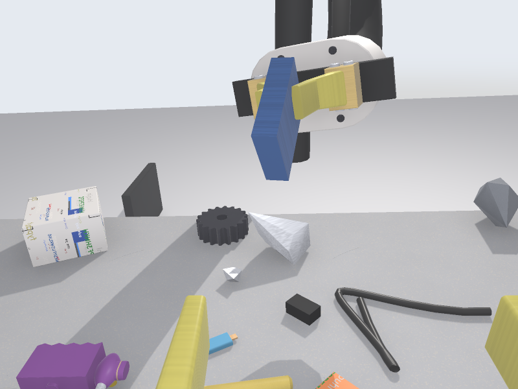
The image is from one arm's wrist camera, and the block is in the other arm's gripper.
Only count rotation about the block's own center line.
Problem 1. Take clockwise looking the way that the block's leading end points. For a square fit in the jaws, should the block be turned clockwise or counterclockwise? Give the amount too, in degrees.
clockwise, 10°

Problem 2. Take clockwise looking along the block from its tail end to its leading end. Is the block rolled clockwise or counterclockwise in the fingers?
counterclockwise
